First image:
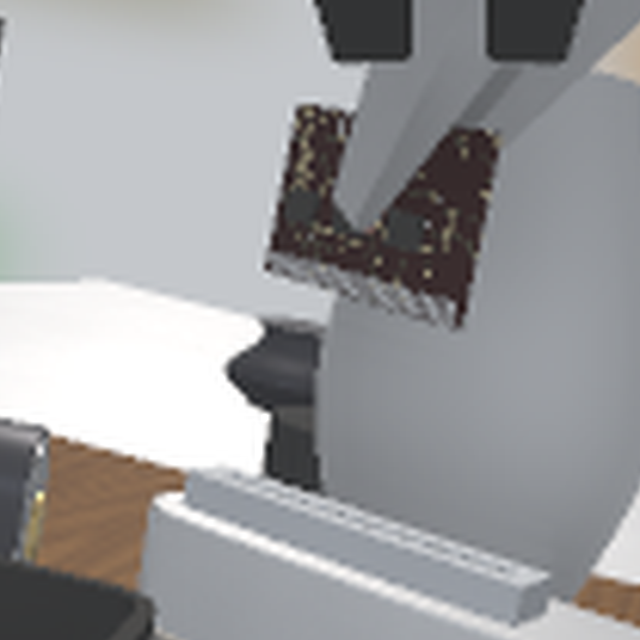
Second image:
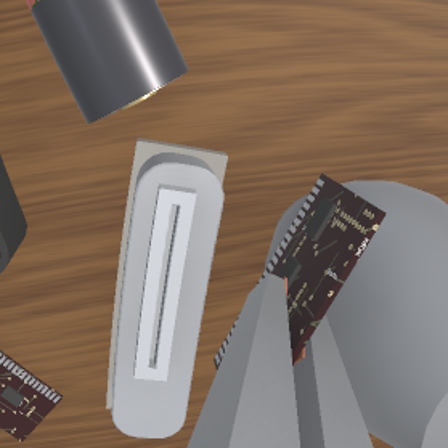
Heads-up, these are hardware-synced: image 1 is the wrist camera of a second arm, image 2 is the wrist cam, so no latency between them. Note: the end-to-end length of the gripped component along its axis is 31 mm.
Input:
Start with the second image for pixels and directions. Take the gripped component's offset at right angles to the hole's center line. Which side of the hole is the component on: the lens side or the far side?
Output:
the lens side
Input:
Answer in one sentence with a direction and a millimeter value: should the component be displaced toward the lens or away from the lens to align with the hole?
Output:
It should be displaced 10.4 mm away from the lens.
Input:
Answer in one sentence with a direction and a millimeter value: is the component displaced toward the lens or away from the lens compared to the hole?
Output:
It is displaced 10.4 mm toward the lens.
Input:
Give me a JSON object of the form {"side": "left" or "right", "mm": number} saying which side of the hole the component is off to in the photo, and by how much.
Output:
{"side": "right", "mm": 27.6}
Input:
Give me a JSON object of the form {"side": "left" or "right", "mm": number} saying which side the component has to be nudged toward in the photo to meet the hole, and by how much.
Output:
{"side": "left", "mm": 27.6}
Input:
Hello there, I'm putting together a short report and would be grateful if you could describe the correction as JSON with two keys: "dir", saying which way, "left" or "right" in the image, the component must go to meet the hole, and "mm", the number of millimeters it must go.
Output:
{"dir": "left", "mm": 27.6}
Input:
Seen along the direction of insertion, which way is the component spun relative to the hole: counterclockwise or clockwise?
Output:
It's spun clockwise.
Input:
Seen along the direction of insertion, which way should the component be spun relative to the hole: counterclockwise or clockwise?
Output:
It should be spun counterclockwise.
